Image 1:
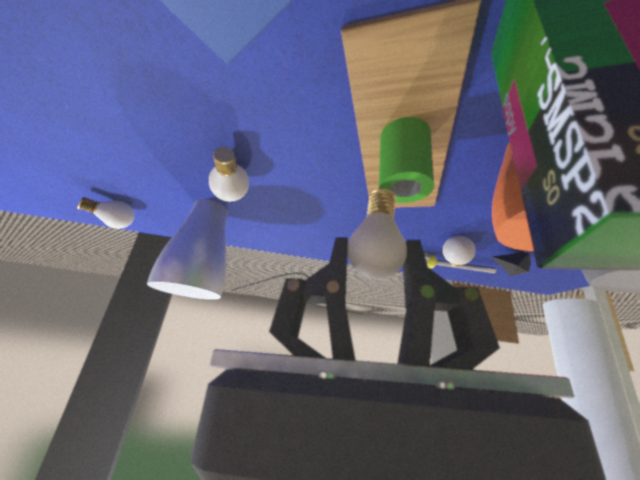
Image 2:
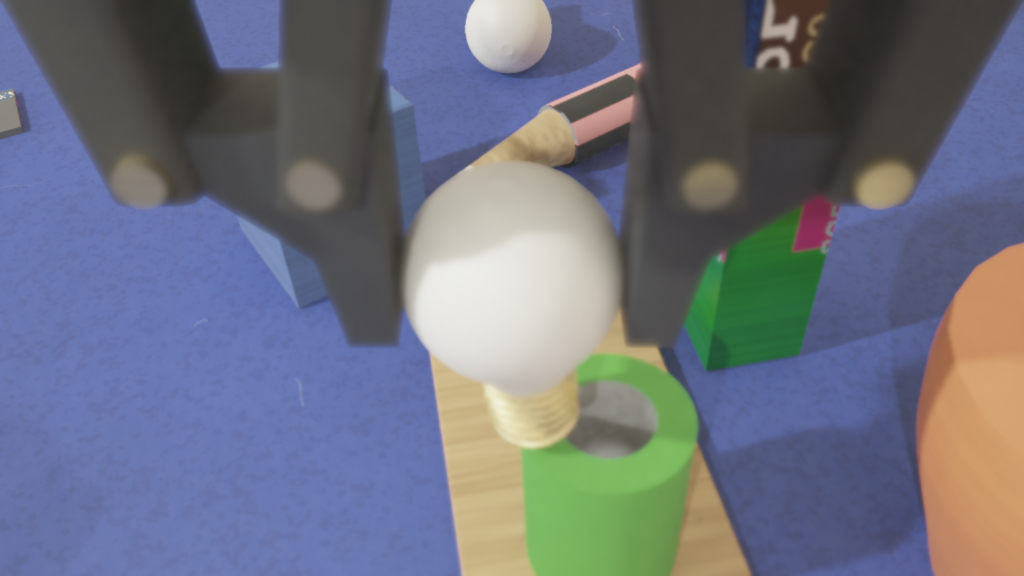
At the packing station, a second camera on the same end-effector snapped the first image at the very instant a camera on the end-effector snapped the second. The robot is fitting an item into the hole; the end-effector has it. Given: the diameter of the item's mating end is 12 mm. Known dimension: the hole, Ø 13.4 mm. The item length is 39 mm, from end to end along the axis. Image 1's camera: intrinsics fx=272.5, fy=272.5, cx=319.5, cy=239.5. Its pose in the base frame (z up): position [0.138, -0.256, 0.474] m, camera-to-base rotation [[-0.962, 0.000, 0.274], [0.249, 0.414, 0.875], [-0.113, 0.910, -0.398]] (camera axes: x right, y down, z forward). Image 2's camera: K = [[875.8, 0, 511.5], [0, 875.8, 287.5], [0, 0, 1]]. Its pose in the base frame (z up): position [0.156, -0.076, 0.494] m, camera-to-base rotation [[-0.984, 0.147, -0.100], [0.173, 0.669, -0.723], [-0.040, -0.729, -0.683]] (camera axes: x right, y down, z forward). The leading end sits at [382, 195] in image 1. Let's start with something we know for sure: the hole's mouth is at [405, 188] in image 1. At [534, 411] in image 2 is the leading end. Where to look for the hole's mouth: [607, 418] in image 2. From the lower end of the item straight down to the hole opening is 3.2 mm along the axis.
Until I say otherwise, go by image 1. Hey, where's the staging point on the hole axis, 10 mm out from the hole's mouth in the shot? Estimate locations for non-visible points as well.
[405, 208]
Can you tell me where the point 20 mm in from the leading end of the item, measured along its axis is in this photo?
[378, 236]
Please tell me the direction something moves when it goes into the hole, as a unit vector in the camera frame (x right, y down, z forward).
[0.11, -0.91, 0.40]
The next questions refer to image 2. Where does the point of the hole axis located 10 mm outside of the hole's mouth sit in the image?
[610, 369]
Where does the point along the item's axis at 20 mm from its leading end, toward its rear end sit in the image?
[518, 313]
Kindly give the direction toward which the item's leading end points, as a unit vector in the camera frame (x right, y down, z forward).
[0.11, 0.67, 0.73]
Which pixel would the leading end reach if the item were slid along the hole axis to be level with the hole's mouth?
[535, 426]
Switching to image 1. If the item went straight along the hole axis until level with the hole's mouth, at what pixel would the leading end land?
[383, 189]
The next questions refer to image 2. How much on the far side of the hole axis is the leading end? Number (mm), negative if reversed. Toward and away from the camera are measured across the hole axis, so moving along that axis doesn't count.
-1.6
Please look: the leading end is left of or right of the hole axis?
Left
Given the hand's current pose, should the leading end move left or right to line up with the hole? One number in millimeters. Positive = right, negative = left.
9.7
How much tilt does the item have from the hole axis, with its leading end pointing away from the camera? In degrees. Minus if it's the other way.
5
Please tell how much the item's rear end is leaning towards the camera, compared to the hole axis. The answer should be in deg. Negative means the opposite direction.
5
